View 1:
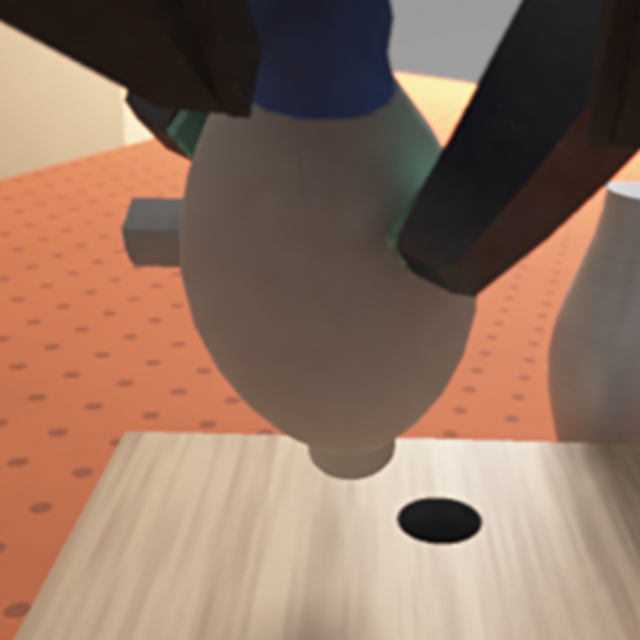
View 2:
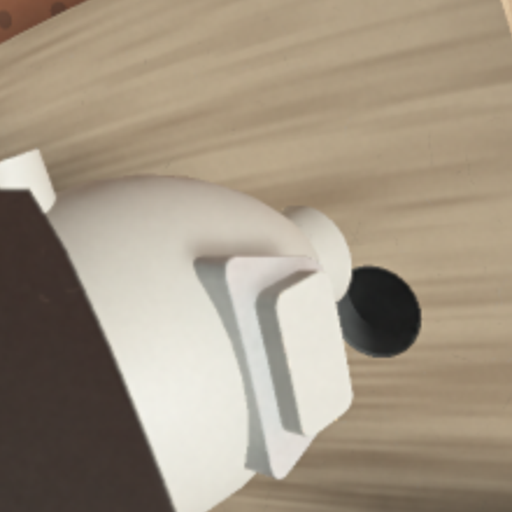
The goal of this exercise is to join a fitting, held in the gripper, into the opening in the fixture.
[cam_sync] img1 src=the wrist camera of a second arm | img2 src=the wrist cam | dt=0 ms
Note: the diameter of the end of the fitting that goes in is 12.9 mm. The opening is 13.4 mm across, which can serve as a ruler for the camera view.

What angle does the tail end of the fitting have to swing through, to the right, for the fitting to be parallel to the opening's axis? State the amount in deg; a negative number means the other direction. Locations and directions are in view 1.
+2

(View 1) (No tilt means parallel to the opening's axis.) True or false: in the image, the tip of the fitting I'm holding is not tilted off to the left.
True

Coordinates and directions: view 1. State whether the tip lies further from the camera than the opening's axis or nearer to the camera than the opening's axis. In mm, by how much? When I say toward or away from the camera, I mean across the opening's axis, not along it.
Nearer, 2 mm

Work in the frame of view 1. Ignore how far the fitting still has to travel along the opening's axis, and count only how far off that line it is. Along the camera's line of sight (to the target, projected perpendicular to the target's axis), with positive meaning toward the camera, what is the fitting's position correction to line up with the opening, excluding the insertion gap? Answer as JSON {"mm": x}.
{"mm": -2}

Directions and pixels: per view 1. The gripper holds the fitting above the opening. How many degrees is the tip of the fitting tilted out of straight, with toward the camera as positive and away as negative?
-18°

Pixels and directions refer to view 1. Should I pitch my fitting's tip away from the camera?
No.
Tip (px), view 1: [352, 449]
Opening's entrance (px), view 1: [440, 519]
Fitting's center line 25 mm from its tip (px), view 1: [340, 315]
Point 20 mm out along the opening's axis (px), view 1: [447, 411]
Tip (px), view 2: [311, 254]
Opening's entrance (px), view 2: [374, 313]
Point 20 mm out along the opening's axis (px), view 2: [330, 382]
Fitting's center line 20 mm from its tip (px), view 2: [198, 315]
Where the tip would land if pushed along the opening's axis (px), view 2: [343, 219]
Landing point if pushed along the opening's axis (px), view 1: [352, 524]
